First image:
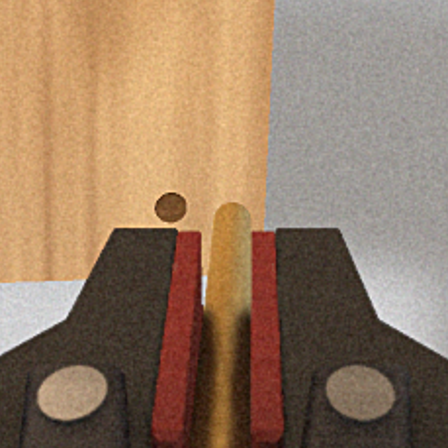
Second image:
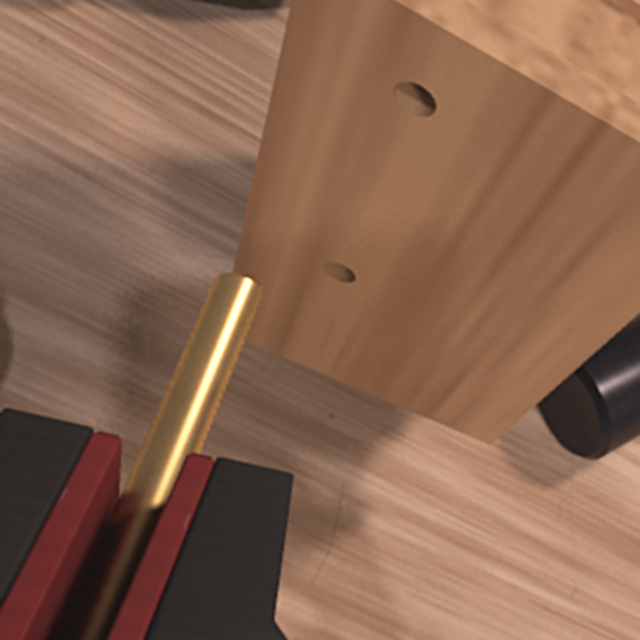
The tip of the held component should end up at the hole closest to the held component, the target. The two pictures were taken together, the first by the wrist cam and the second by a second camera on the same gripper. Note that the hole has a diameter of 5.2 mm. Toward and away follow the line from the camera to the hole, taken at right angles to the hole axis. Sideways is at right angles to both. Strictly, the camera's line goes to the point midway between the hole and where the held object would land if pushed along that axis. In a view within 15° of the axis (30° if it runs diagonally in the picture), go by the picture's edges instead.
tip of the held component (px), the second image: [241, 281]
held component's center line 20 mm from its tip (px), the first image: [228, 296]
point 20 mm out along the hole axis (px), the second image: [340, 229]
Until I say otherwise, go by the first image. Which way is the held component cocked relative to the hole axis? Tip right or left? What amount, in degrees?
right, 7°
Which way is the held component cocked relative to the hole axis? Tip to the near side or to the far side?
far side
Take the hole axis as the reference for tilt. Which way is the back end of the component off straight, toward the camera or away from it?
Toward the camera, by 4°.
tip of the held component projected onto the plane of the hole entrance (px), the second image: [342, 121]
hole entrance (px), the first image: [171, 207]
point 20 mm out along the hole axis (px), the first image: [177, 271]
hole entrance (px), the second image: [414, 99]
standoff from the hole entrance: 24.9 mm
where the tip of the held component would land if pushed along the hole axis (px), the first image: [214, 148]
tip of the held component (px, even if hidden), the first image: [232, 218]
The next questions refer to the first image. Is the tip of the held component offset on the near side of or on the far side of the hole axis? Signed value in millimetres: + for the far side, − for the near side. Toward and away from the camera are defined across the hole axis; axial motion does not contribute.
-8.5
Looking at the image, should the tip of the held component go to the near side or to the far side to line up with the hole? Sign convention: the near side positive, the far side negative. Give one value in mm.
-8.5
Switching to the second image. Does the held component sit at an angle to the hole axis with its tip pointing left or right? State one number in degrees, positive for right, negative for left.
-8
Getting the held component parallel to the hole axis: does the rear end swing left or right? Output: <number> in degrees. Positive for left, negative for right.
+8
